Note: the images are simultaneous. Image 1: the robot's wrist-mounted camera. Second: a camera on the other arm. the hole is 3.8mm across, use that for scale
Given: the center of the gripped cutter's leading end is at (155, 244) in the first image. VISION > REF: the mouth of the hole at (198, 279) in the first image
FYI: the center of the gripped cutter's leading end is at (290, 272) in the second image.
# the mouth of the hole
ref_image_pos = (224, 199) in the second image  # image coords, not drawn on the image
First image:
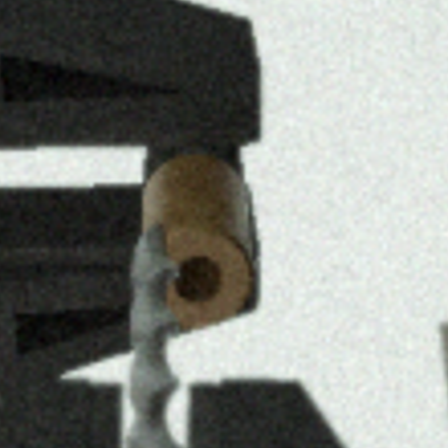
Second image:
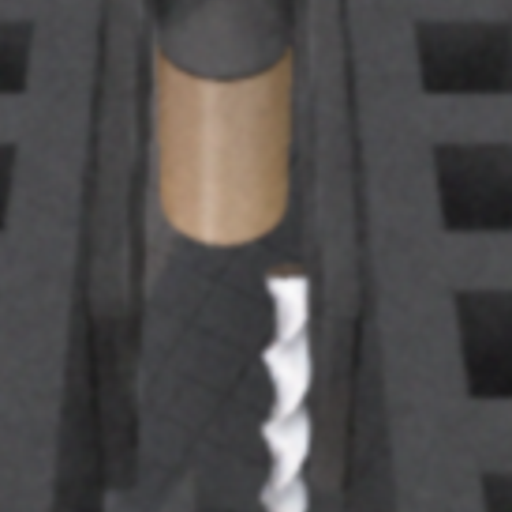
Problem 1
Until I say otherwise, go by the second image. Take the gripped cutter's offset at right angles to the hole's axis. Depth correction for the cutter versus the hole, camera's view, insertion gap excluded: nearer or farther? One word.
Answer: farther
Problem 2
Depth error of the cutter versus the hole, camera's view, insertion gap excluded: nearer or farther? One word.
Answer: nearer
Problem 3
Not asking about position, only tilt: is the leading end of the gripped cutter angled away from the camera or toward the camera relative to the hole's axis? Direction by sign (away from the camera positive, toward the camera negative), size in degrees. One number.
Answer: 0
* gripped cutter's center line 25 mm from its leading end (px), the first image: (155, 406)
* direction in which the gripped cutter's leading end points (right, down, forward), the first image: [-0.01, -0.52, 0.85]
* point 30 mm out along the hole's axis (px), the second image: (224, 460)
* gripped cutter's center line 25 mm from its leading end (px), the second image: (283, 486)
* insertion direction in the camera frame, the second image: [0.00, -0.78, -0.63]
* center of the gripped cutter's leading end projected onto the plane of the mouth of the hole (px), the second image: (292, 234)
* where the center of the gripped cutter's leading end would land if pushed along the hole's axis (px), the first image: (155, 223)
